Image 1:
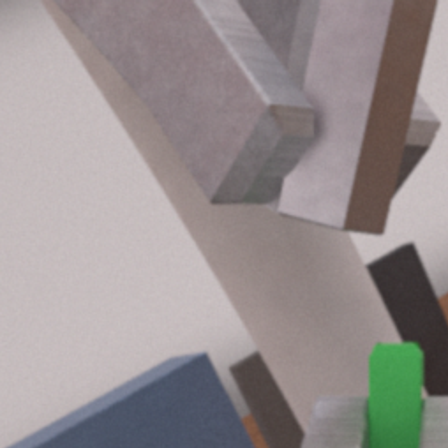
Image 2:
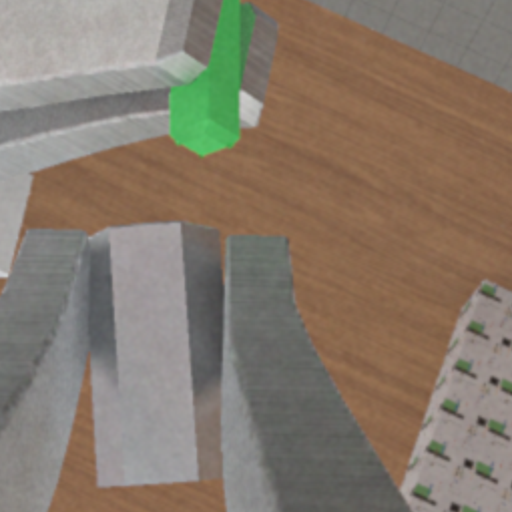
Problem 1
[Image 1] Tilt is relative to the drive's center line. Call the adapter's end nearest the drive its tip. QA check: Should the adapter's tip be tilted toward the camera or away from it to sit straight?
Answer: The tip should be tilted 6° toward the camera.
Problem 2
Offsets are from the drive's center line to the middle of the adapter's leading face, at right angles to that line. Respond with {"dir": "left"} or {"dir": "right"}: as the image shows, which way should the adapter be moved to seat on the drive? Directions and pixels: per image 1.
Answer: {"dir": "right"}
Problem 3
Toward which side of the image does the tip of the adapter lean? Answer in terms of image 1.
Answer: Left
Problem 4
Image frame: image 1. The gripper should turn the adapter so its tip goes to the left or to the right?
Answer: So the tip goes to the right.
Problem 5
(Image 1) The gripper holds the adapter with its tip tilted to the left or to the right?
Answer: The tip is tilted to the left.
